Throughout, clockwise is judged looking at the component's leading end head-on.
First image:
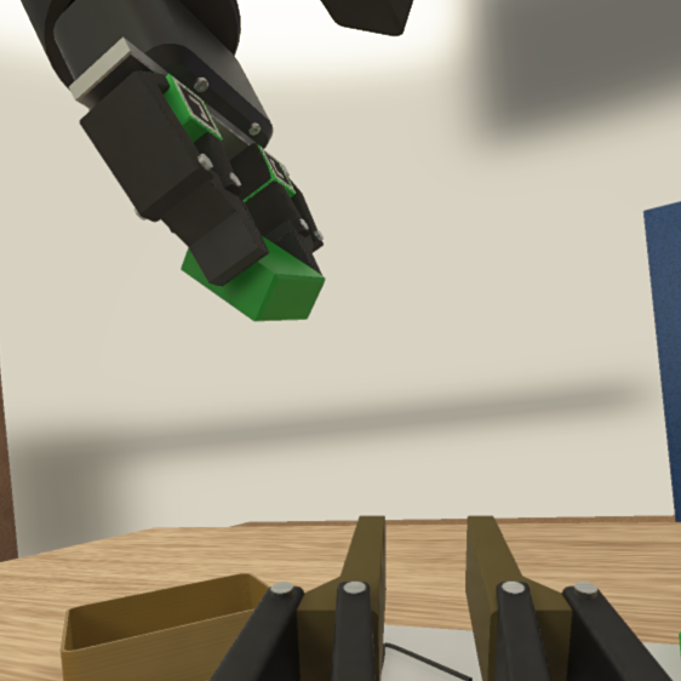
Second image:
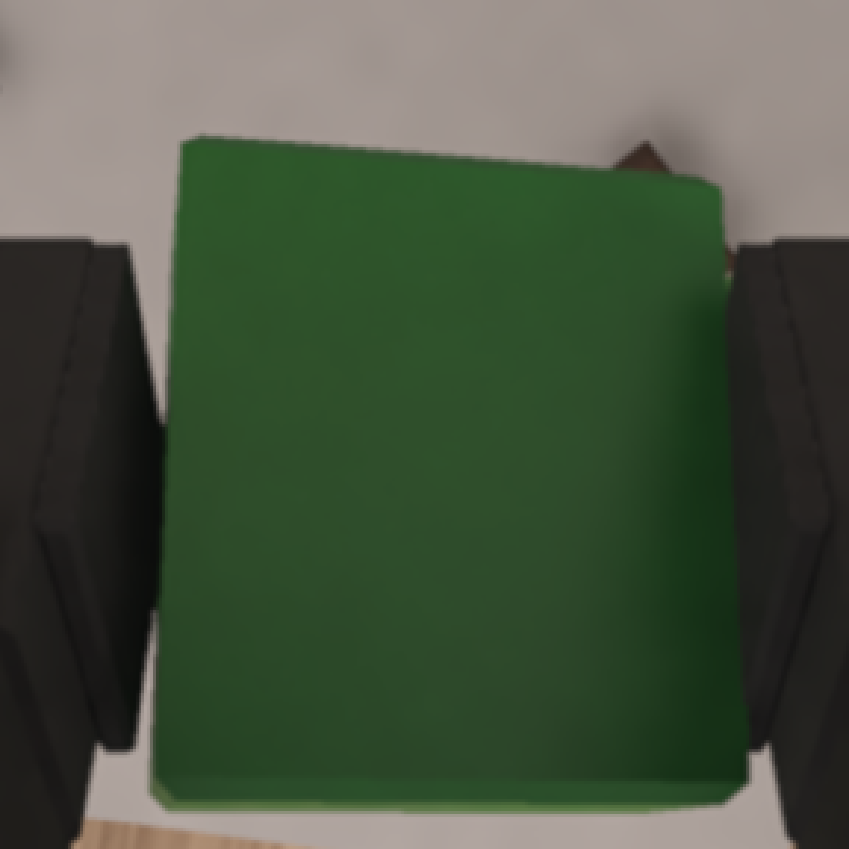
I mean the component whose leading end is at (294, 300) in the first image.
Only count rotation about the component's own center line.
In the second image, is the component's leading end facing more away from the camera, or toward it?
Away
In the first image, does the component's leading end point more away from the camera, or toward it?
Toward
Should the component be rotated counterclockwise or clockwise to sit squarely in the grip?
Clockwise
